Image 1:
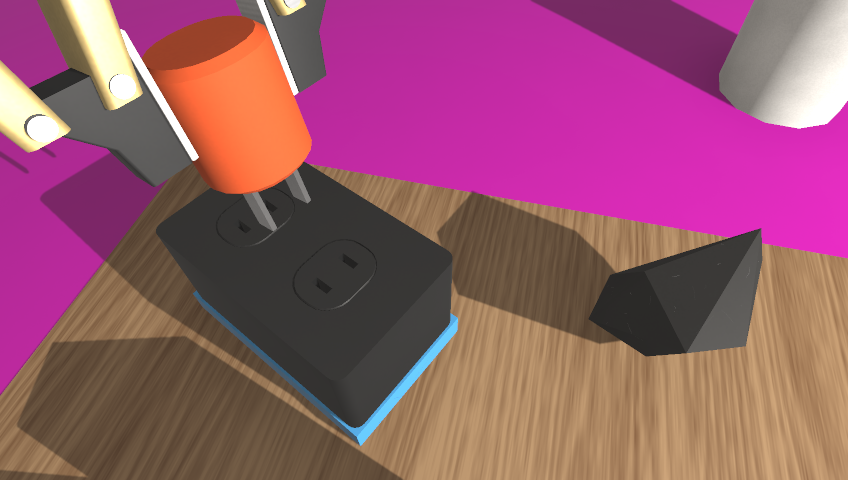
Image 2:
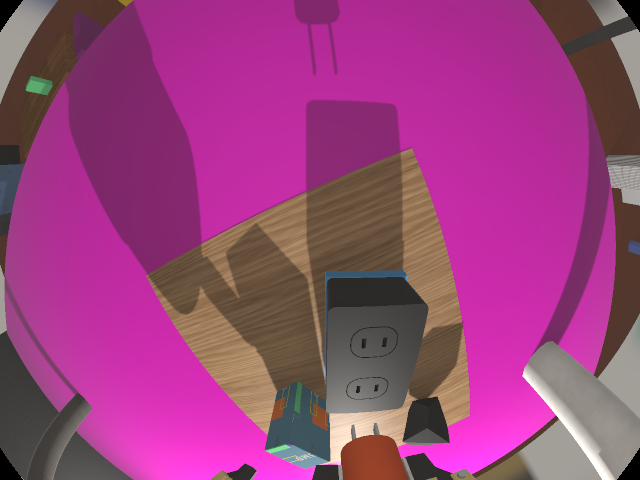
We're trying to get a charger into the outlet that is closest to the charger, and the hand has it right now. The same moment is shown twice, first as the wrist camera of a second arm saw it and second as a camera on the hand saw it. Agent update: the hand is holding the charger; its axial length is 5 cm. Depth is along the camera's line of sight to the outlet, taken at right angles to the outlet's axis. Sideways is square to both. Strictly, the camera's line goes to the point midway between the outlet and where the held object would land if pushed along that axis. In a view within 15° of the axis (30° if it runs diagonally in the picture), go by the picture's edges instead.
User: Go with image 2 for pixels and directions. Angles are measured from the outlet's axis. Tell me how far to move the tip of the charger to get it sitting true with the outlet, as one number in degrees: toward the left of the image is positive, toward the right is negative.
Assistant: -2°

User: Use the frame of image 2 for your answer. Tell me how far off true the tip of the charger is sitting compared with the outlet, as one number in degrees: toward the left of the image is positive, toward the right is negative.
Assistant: 2°

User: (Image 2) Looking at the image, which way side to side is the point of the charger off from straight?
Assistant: Left

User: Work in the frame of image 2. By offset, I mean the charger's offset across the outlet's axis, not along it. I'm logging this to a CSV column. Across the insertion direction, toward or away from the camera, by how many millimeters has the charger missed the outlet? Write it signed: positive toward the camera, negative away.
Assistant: 5.6

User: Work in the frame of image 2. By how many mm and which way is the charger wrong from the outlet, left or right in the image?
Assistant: 6.3 mm left

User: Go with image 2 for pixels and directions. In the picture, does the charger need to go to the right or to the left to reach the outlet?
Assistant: It needs to go to the right.

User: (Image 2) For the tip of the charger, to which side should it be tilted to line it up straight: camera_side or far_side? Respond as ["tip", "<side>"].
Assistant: ["tip", "camera_side"]
